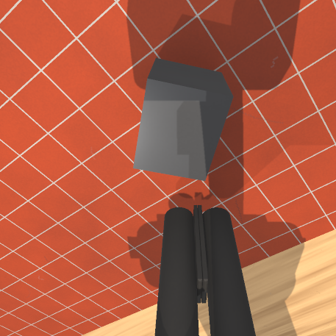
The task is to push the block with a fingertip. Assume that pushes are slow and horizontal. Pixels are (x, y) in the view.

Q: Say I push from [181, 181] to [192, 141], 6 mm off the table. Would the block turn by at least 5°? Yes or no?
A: Yes
